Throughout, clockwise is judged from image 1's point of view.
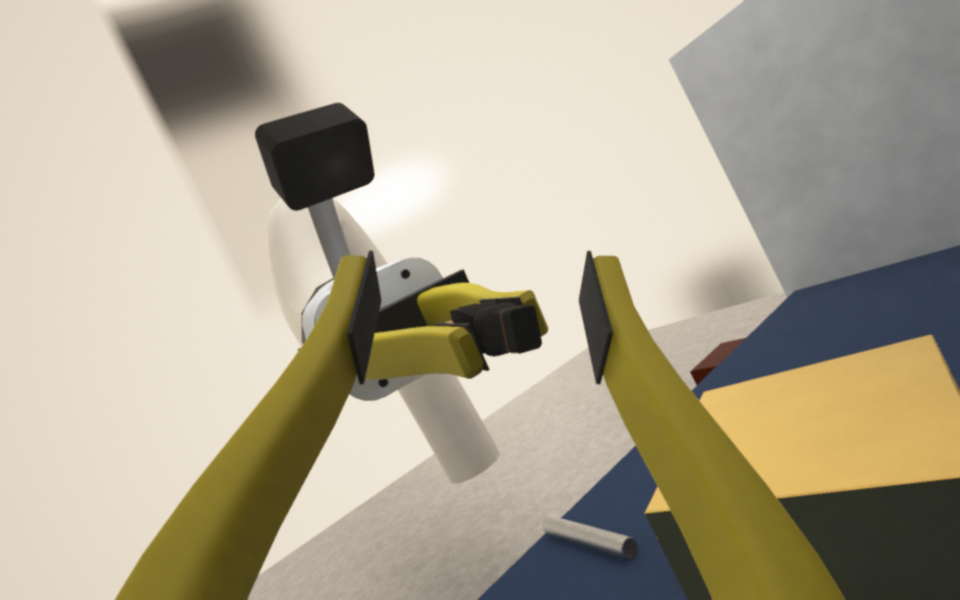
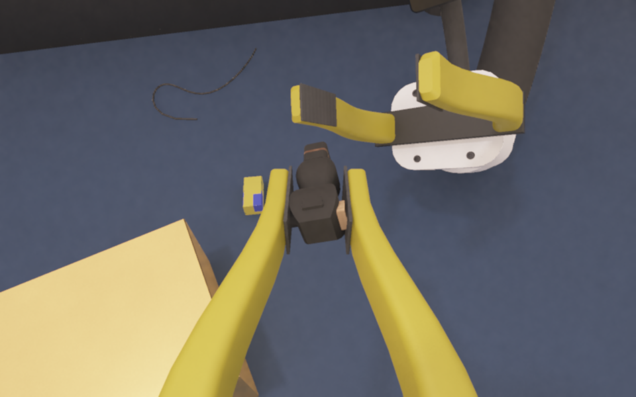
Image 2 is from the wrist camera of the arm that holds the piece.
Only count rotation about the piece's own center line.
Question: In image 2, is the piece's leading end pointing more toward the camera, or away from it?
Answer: away
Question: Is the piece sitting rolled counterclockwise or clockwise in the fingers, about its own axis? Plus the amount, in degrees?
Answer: clockwise, 14°
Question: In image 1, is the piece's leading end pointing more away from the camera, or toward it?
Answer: toward
